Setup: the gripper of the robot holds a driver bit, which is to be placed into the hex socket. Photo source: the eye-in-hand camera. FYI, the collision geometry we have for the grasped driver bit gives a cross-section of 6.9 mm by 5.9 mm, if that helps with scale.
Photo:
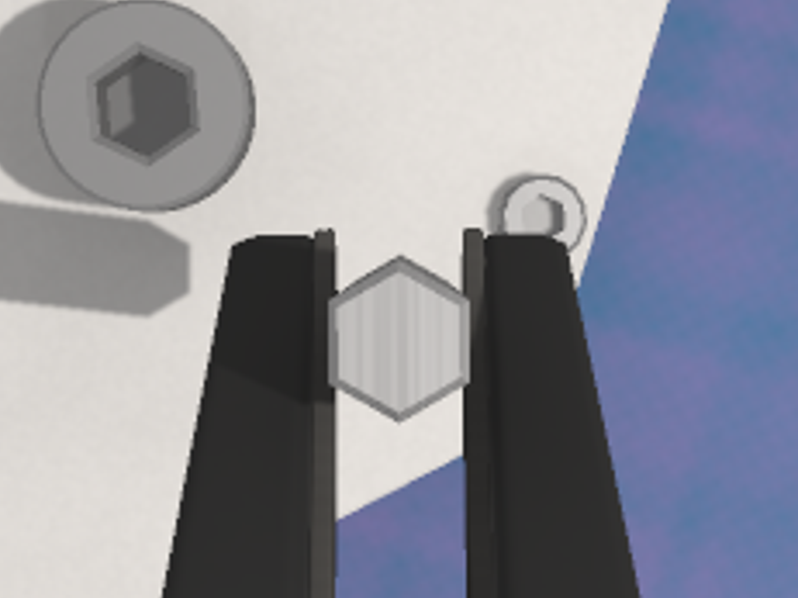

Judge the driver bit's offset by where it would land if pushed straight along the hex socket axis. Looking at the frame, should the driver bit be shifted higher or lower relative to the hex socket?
Higher
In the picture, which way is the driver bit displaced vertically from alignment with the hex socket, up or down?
Down
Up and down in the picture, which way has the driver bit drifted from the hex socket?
Down
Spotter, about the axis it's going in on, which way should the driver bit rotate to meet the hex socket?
Counterclockwise
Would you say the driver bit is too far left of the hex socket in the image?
No
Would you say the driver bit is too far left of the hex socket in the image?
No
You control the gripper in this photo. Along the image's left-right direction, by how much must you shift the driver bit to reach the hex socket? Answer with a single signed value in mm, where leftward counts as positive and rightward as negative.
+18.0 mm
